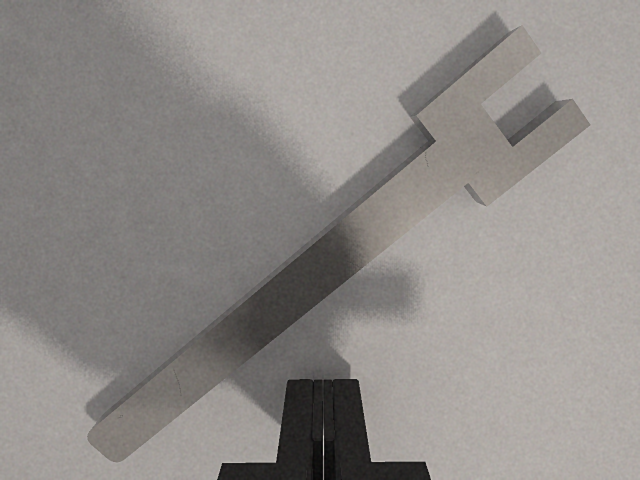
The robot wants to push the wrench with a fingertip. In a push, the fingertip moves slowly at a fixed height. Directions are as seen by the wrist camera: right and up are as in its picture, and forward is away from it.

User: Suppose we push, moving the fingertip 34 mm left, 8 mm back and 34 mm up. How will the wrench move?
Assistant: It slides, and turns clockwise by about 25° (seen from above).

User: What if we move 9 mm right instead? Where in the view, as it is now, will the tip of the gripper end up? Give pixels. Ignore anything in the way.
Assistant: (353, 412)

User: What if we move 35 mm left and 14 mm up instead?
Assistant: (205, 363)

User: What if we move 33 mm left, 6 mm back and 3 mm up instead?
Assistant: (206, 410)

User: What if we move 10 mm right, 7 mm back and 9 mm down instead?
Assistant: (358, 454)
